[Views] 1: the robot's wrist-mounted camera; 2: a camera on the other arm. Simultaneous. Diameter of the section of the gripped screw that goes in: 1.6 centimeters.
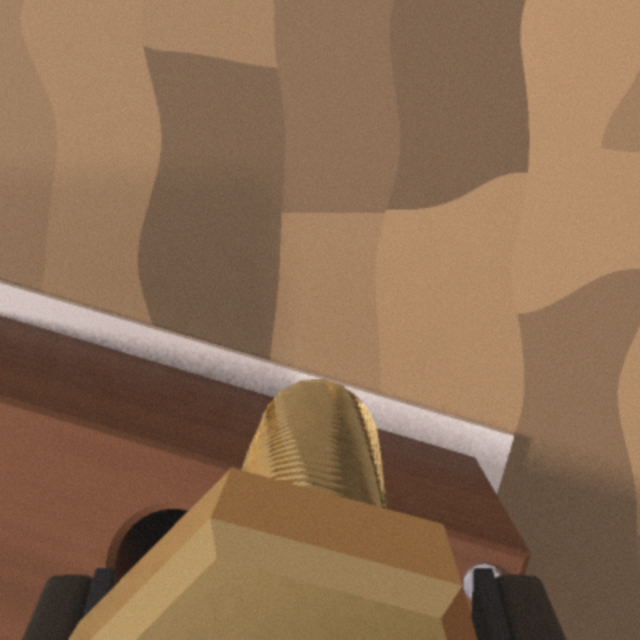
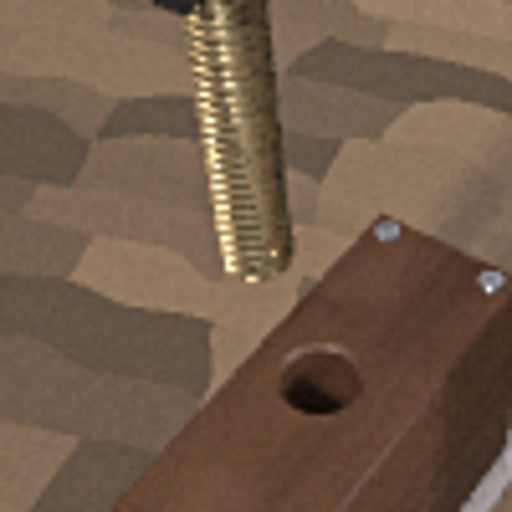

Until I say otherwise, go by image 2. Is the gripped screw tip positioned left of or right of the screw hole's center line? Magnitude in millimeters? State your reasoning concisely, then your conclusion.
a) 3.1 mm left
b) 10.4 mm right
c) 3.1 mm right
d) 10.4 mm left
Leading end at [258, 256], screw hole at [319, 378]
Gap along the axis ≈ 9.8 mm
Pushed straight in, it lands at [261, 287]
Its miss has a component of 48.8 px left
Scale that way ≈ 4.71 px/mm
Offset = 48.8 / 4.71 = 10.4 mm
Answer: d
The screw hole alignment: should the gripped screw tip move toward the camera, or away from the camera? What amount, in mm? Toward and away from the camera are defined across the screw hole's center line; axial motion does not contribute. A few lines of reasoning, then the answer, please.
Image 2: leading end at [258, 256], screw hole at [319, 378]
Image 1: leading end at [317, 437], screw hole at [172, 569]
Let g be the gap along the axis, d the offset away from image 2's camera, and s the offset to the right in image 2
s ≈ -10.4 mm
In image 2 it looks 26.9 mm out along the axis: 0.61 g + 0.79 d + 0.02 s = 26.9
In image 1 it looks -22.0 mm out along the axis: 0.29 g - 0.67 d + 0.69 s = -22.0
Solving: g = 10.1 mm, d = 26.5 mm
Answer: Toward, 26.5 mm
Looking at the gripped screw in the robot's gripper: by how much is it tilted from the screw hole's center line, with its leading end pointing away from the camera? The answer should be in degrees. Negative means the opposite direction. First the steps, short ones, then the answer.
If it were straight, the gripped screw would be seen about 43° from end-on
It's seen about 42° from end-on
Its tail end leans 43 - 42 = 1° toward the camera, so its leading end points away from the camera
Answer: 1
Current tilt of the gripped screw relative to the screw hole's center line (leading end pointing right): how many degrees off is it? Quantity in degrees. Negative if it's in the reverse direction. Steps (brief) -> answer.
Leading end at [258, 256]
50 mm back along its center line: [233, 77]
If it were straight, that would be at [239, 74]
The difference has a component of 5.6 px left
At about 5.39 px/mm, that's 5.6 / 5.39 = 1.0 mm
Its tail end leans asin(1.0 / 50) = 1° that way, so its leading end points right
Answer: 1
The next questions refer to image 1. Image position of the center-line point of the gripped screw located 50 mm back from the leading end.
[306, 531]
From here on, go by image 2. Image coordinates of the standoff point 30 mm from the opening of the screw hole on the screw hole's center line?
[312, 281]
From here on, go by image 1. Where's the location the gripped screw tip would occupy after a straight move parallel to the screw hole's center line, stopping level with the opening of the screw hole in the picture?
[317, 424]
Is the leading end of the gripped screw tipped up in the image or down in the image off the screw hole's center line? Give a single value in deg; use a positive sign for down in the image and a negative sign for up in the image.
1
